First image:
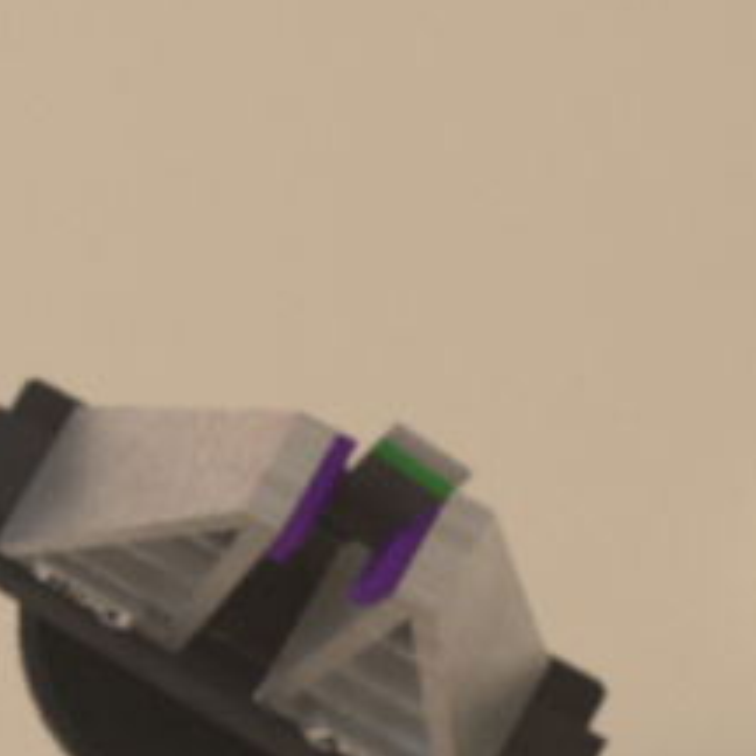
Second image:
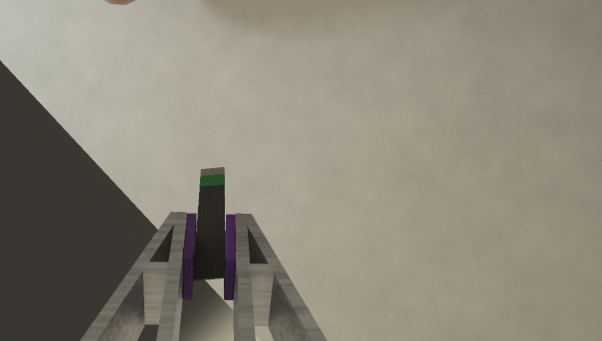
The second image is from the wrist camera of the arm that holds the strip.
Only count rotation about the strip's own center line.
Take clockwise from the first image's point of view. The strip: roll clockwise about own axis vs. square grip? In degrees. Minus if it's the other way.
9
